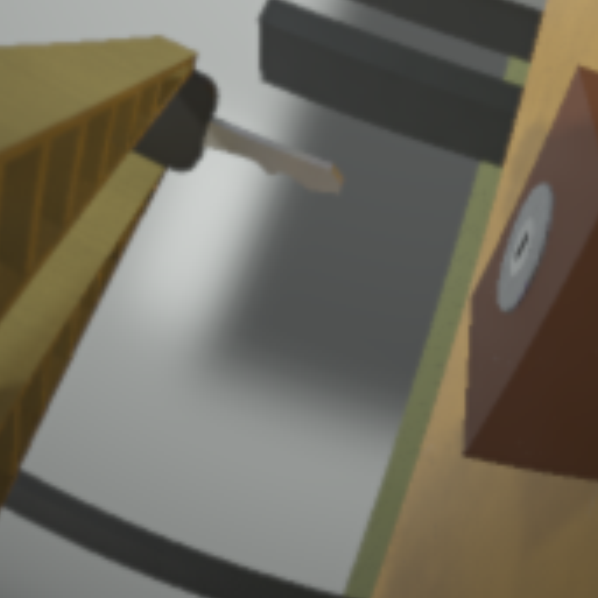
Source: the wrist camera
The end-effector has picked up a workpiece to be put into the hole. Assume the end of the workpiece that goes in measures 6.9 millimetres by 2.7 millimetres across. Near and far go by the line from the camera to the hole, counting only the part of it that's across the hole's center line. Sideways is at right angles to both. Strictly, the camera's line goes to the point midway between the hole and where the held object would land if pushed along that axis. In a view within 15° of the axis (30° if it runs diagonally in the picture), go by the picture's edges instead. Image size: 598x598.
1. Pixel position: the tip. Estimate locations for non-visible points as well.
[341, 186]
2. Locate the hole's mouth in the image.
[521, 246]
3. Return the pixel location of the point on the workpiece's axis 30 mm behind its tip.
[201, 129]
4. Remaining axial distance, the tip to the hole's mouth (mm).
38.0 mm
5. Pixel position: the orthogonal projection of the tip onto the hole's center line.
[340, 188]
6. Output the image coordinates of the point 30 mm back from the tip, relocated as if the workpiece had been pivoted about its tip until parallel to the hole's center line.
[201, 129]
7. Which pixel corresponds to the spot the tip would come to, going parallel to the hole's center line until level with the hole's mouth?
[523, 244]
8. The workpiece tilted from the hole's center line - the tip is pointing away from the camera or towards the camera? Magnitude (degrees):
0.0°
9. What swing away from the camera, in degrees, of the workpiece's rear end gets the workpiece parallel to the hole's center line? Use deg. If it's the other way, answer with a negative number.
0.0
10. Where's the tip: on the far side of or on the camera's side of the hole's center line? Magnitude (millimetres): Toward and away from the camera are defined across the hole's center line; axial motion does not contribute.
Hard to tell from this view: somewhere between 7.0 mm to the camera's side and 6.0 mm to the far side. A closer look or another angle would help.
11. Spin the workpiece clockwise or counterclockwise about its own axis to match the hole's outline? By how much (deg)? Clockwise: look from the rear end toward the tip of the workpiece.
Unclear from this view: somewhere between 22.0° clockwise and 27.0° counterclockwise. I'd look again from closer, or from another side.
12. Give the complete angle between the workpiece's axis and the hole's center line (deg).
0.0°
